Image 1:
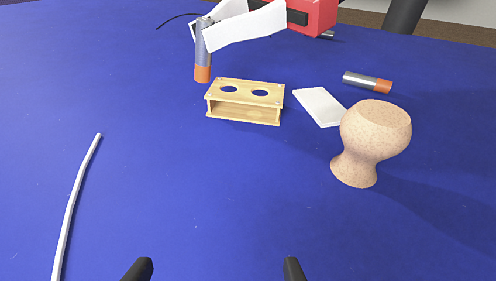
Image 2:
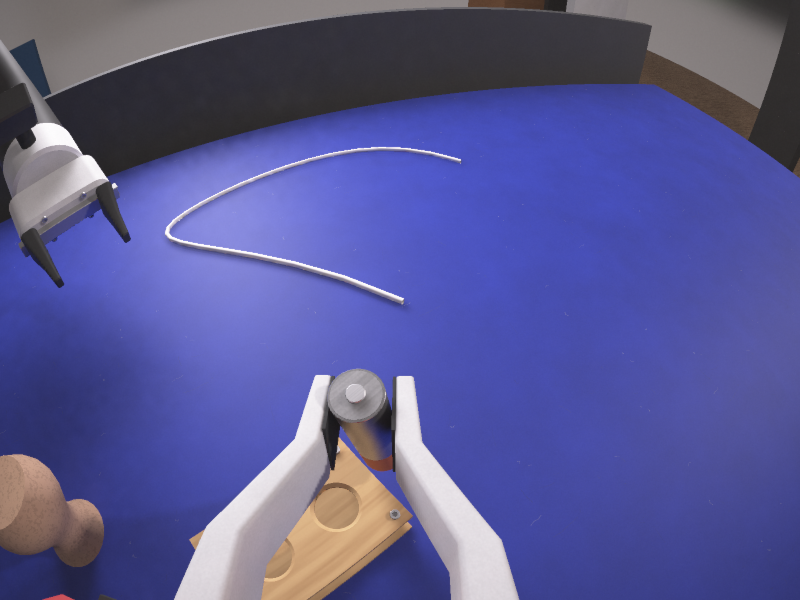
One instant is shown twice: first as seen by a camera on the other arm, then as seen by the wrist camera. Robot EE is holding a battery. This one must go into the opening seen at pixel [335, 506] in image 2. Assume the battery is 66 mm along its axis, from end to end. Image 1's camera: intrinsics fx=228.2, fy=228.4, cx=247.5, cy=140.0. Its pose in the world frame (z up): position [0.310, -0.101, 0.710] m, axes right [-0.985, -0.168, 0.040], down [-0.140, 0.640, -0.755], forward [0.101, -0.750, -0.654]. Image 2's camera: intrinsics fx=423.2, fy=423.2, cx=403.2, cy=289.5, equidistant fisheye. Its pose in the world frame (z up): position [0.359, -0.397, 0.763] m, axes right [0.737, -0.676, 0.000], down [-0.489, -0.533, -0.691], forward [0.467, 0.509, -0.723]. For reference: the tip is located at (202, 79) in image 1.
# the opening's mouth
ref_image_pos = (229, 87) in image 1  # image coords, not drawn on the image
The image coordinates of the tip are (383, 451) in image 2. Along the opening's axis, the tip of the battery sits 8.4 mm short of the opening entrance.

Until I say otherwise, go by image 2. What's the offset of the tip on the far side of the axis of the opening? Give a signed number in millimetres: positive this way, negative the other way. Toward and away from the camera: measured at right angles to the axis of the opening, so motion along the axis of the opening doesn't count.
16.6

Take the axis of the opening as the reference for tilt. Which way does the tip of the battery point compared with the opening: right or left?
Right

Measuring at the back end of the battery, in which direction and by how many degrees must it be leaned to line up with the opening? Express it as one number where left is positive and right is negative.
-7°

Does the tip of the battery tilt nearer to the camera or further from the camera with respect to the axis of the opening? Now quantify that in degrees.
4 degrees further

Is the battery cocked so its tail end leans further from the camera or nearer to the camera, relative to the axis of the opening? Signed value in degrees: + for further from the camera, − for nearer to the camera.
-4
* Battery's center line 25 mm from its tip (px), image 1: (203, 58)
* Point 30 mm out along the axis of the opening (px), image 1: (228, 63)
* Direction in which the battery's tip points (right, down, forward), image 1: [-0.18, 0.74, 0.64]
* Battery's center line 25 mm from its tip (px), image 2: (374, 434)
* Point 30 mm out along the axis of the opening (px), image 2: (324, 487)
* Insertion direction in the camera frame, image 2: [0.00, 0.69, 0.72]
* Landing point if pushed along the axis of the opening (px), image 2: (383, 458)
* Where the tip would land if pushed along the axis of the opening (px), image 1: (202, 86)

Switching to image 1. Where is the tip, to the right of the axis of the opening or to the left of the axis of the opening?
Left

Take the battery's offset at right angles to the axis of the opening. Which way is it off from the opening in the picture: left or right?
Left
